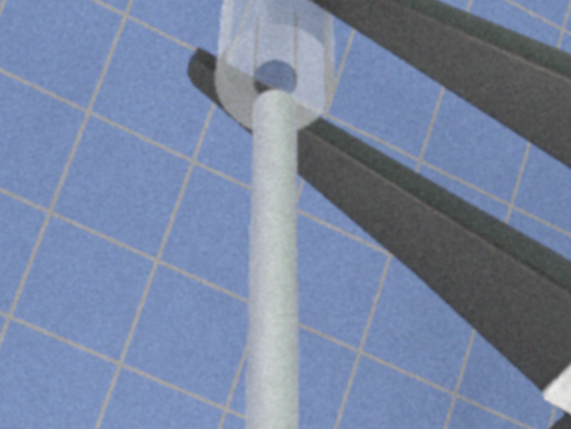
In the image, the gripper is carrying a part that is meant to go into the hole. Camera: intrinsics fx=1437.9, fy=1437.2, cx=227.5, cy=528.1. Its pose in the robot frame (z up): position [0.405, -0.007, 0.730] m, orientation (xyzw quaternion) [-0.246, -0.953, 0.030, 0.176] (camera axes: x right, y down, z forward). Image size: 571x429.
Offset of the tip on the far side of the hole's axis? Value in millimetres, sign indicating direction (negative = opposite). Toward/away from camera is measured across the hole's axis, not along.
-1.4

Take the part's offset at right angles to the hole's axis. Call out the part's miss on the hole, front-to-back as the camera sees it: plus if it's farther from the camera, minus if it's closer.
-1.4 mm

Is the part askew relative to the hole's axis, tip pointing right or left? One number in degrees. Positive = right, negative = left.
-1

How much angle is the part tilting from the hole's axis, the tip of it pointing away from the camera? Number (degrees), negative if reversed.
-5

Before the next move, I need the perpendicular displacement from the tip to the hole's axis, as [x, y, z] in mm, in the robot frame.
[0.2, 0.8, -1.1]

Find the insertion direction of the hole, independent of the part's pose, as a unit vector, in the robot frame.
[-0.61, -0.59, -0.53]

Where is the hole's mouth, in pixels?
[275, 80]

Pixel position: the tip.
[275, 108]

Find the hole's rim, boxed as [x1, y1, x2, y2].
[252, 59, 297, 100]

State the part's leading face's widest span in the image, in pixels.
43

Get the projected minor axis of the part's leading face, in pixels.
37

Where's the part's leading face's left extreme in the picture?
[253, 108]

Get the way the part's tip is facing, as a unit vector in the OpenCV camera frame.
[0.03, -0.78, 0.63]

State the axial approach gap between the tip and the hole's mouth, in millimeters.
11.1

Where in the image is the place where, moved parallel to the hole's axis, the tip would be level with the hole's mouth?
[276, 72]

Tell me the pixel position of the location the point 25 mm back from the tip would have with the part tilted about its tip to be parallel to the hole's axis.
[271, 201]
